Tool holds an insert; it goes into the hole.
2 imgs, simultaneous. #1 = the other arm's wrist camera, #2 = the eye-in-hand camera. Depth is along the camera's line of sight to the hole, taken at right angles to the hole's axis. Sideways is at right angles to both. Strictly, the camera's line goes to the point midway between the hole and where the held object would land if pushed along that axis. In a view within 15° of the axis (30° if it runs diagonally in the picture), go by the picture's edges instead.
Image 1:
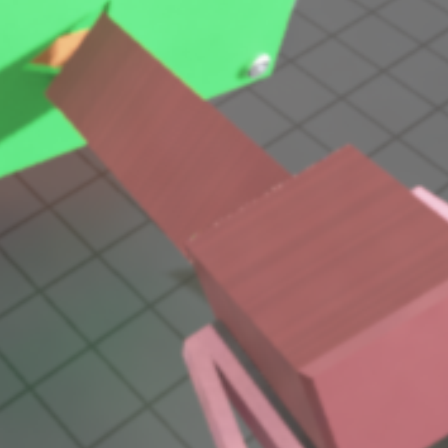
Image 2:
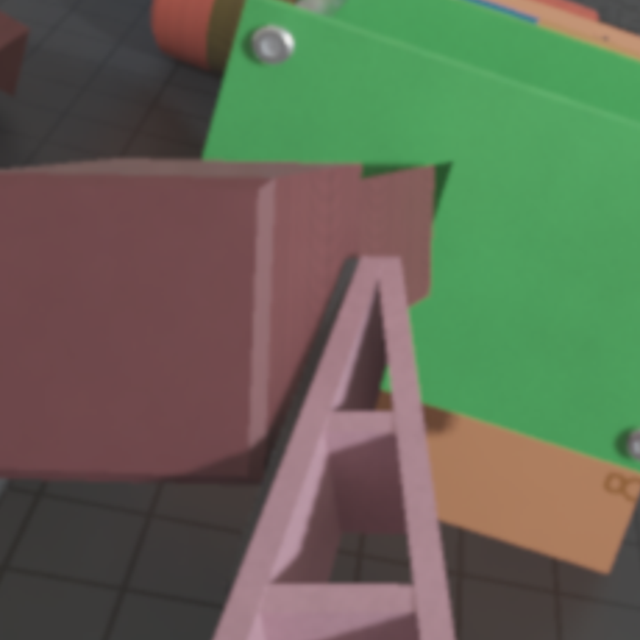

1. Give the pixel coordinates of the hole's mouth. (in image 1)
(77,49)
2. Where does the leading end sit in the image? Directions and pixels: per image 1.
(93,64)
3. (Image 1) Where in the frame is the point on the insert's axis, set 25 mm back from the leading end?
(160,129)
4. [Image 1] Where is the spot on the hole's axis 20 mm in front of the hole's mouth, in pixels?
(138,121)
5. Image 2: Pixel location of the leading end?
(395,228)
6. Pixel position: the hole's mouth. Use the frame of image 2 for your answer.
(395,210)
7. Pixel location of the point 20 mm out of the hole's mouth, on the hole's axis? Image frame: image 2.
(358,269)
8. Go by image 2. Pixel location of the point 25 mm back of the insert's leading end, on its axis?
(342,247)
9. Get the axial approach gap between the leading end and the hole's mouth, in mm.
3.8
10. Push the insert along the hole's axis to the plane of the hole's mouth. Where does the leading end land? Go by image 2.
(401,218)
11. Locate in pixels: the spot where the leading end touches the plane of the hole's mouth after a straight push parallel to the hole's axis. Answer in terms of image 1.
(82,50)
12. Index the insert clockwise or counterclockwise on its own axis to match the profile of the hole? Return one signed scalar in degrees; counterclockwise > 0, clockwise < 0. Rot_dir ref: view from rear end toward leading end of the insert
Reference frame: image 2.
-19
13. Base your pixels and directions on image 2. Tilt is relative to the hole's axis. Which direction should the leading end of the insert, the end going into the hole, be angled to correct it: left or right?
left
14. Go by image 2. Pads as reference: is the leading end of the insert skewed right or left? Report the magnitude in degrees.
2° right
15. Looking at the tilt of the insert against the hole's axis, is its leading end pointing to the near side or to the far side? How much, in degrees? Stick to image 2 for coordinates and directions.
15° to the far side
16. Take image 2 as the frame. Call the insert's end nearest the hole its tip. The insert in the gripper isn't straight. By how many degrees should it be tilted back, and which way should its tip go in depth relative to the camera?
15°, tip toward the camera
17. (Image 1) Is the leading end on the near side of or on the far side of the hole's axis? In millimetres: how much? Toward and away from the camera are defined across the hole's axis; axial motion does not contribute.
1.4 mm to the far side
